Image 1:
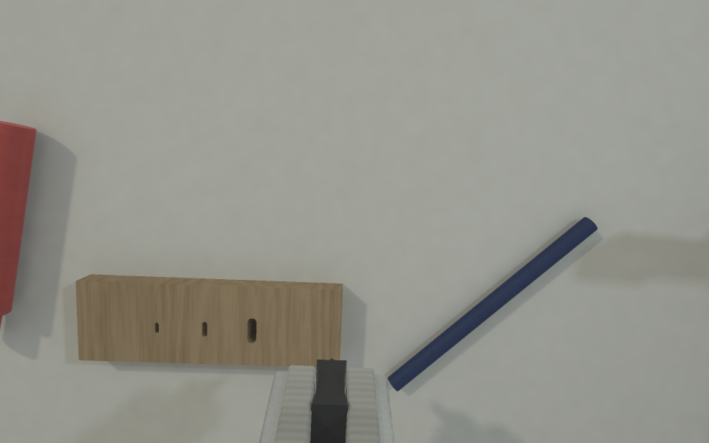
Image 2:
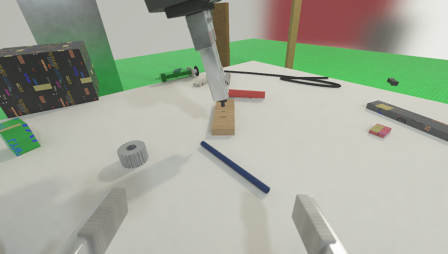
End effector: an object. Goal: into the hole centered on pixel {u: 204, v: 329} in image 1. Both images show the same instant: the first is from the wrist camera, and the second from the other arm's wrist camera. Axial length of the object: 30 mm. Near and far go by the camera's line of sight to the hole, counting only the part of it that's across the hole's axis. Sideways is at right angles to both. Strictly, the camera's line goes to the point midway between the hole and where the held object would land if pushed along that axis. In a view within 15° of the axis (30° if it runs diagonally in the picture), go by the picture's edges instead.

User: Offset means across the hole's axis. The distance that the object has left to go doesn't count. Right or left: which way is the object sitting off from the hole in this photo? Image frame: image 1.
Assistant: right

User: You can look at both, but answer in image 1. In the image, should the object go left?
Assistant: Yes

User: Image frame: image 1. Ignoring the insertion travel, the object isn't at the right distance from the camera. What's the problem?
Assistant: It's too close to the camera.

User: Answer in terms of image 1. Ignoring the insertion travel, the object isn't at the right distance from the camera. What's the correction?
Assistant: Move it farther from the camera.

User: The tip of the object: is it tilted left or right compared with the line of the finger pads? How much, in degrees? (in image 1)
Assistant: 0°

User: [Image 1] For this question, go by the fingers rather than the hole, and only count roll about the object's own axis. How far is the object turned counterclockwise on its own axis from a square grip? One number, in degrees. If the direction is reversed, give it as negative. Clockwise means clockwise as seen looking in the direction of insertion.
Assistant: 0

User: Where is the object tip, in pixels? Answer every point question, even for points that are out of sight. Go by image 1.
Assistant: [331, 363]

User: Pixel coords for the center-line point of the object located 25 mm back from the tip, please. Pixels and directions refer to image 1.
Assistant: [329, 412]

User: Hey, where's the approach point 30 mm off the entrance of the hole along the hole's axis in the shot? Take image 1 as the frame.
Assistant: [171, 369]

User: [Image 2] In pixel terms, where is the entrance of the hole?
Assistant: [223, 111]

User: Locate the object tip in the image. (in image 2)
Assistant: [222, 107]

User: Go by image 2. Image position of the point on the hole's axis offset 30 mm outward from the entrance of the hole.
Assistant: [222, 91]

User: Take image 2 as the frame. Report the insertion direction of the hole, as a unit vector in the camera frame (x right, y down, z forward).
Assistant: [0.04, 0.86, 0.50]

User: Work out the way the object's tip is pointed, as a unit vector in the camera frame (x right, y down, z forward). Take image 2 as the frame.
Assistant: [0.04, 0.86, 0.50]

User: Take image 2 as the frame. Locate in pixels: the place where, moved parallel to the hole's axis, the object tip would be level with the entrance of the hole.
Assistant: [223, 127]

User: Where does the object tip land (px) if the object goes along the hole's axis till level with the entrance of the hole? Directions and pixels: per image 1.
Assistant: [333, 327]
